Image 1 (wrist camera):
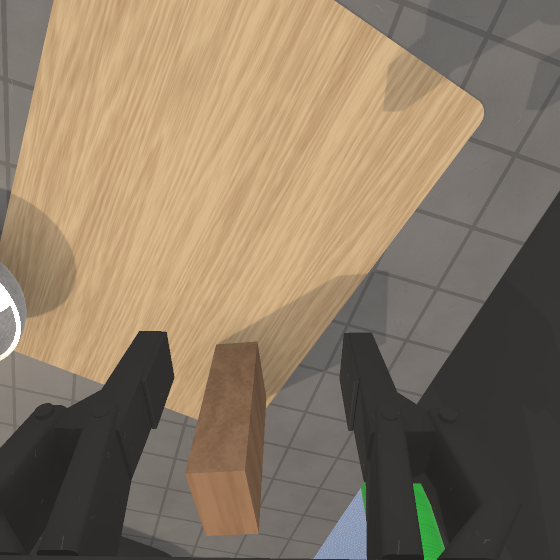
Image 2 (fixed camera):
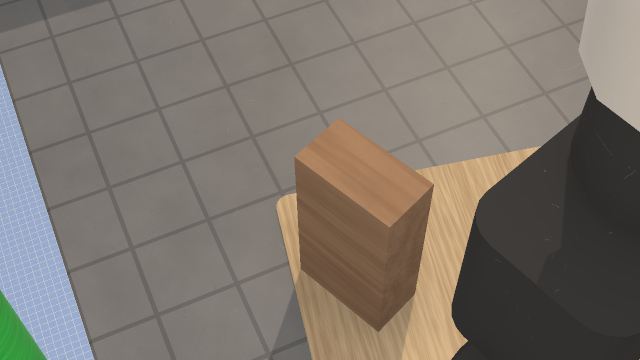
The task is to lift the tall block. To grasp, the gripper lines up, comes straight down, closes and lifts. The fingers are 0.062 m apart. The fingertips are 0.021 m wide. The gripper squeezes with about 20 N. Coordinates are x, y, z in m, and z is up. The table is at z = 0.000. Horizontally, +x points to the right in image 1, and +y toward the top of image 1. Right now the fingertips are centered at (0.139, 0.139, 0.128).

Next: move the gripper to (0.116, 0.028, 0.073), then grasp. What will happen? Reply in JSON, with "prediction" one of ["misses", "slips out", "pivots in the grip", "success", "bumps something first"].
{"prediction": "success"}

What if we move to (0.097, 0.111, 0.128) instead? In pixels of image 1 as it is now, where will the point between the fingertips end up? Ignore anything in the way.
(154, 410)

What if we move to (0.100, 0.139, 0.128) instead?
(149, 354)

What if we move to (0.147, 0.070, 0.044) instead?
(280, 354)

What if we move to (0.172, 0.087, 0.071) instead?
(324, 362)

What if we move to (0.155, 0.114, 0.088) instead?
(296, 341)

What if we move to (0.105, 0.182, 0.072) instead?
(183, 194)

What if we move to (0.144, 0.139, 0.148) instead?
(266, 395)
